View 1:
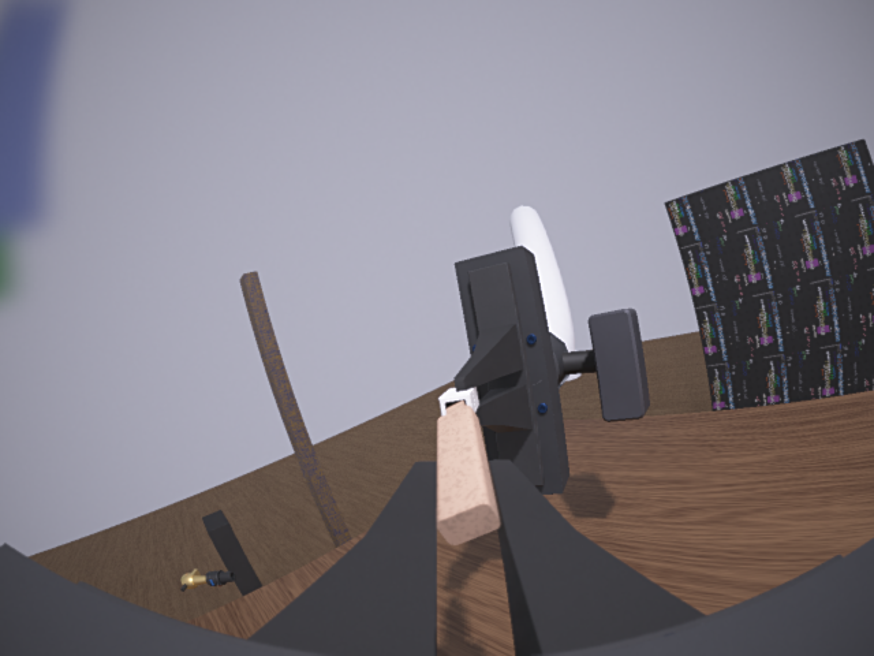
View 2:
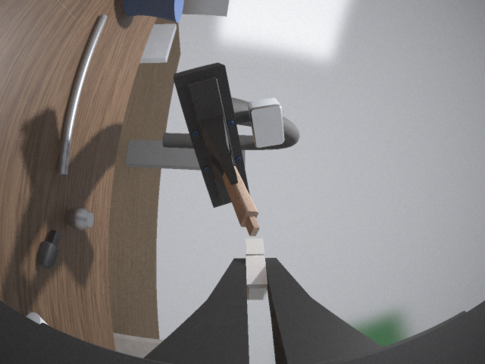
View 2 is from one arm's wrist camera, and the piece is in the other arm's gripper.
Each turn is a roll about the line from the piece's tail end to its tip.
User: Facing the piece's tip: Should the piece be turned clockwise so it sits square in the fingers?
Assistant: No
